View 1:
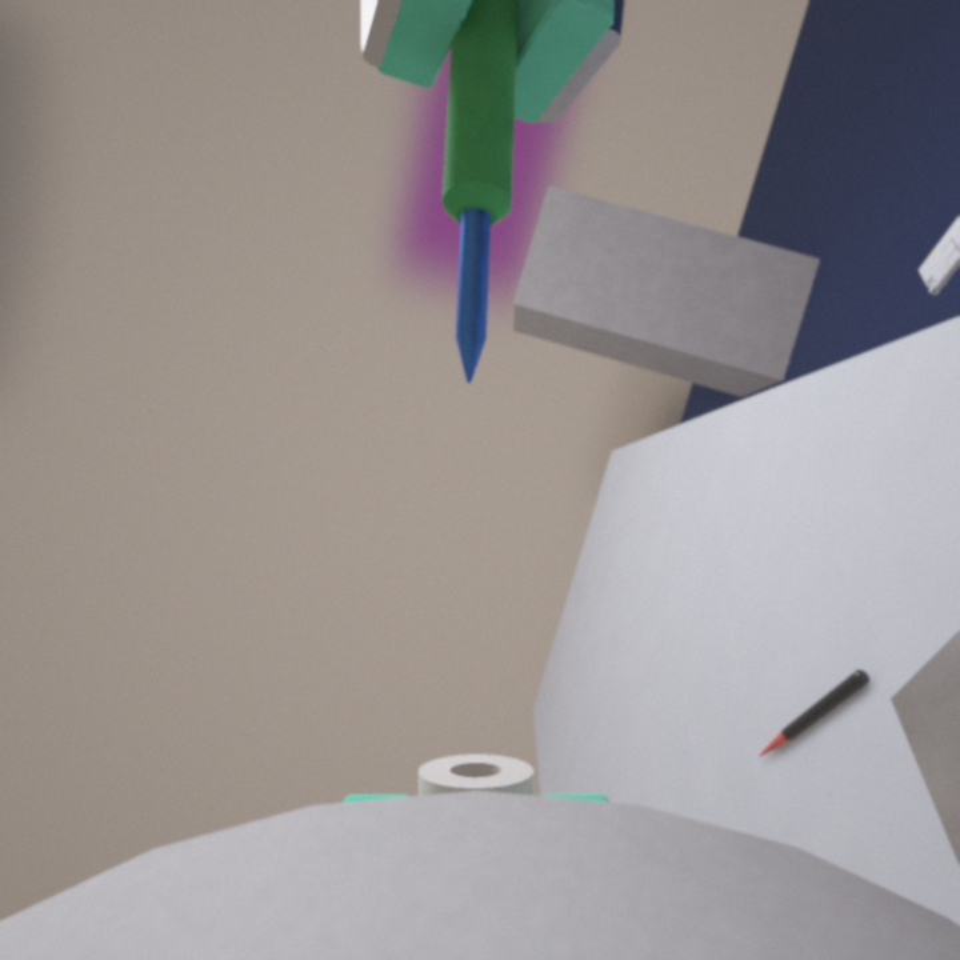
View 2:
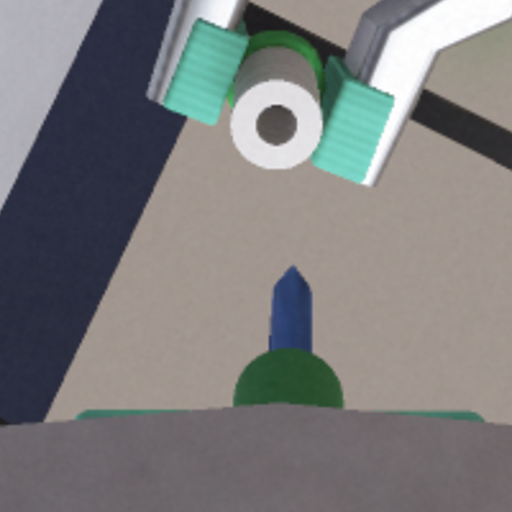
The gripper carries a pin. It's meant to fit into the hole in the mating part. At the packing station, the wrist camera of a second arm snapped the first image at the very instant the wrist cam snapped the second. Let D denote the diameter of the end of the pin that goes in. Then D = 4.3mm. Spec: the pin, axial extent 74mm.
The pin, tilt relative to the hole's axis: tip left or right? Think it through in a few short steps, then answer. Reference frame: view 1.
Tip at (469, 382)
50 mm back along its center line: (483, 61)
If it were straight, that would be at (468, 64)
The difference has a component of 14.4 px right
At about 6.67 px/mm, that's 14.4 / 6.67 = 2.2 mm
Its back end leans asin(2.2 / 50) = 3° that way, so its tip points left
Answer: Left
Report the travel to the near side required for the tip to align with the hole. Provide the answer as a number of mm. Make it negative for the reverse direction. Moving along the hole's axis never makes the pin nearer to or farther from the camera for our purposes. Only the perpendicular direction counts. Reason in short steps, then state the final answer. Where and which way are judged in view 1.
View 1: tip at (469, 382), hole at (475, 769)
View 2: tip at (292, 268), hole at (276, 125)
Let g be the gap along the axis, d the offset away from view 1's camera, and s the offset to the right in view 1
s ≈ -0.8 mm
In view 1 it looks 47.4 mm out along the axis: 0.97 g + 0.26 d = 47.4
In view 2 it looks 15.6 mm out along the axis: 0.34 g + 0.87 d - 0.36 s = 15.6
Solving: g = 49.3 mm, d = -1.7 mm
Answer: -1.7
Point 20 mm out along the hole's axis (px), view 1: (475, 605)
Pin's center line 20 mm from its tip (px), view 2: (289, 362)
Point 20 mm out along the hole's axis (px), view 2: (277, 176)
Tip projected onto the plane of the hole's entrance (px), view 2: (286, 115)
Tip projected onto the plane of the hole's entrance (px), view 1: (469, 774)
